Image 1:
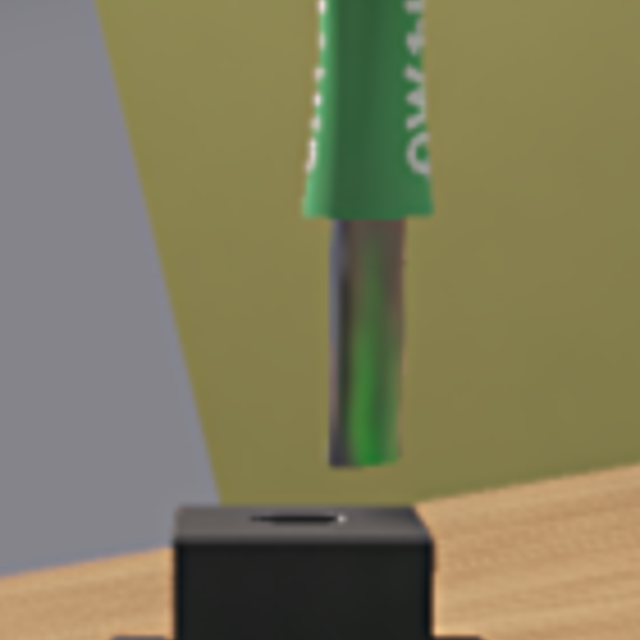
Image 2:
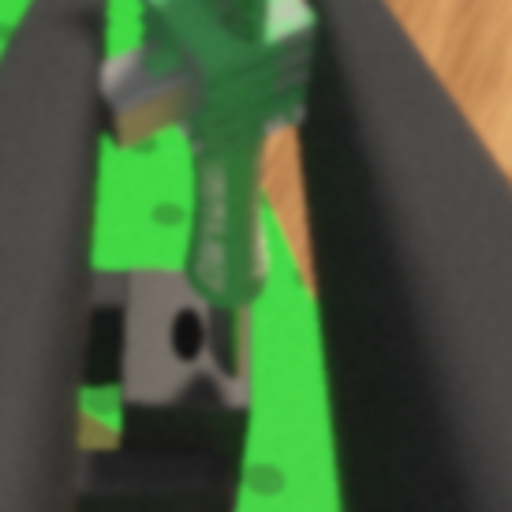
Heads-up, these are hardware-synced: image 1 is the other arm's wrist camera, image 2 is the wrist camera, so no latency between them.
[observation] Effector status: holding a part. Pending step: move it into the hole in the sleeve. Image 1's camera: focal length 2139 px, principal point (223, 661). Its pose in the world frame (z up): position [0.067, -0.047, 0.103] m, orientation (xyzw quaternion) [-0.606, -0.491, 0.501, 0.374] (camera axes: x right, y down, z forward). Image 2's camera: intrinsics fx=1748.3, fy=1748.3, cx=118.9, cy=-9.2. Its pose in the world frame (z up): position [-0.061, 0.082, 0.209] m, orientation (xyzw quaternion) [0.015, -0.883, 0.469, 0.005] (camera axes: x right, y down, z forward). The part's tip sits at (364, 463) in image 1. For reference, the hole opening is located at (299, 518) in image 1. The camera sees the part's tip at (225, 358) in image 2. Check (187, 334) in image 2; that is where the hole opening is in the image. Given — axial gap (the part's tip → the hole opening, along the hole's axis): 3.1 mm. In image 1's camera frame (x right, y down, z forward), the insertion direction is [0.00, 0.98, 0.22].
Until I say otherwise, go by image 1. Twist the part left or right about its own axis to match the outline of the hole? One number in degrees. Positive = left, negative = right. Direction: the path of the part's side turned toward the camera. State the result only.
31
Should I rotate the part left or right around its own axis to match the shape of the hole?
left
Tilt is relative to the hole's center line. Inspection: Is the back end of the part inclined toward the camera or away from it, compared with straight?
The back end is inclined 3° toward the camera.
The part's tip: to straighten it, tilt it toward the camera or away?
Toward, by 3°.
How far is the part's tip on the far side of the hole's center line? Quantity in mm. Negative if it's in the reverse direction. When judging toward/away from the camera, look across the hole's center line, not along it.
3.9
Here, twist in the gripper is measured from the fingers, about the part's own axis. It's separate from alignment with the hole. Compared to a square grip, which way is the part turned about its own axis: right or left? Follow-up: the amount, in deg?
right, 31°
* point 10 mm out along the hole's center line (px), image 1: (300, 360)
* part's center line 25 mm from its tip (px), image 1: (371, 62)
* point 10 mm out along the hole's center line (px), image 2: (192, 280)
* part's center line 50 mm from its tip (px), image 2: (228, 21)
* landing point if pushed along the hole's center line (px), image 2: (223, 374)
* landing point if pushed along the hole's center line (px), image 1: (364, 510)
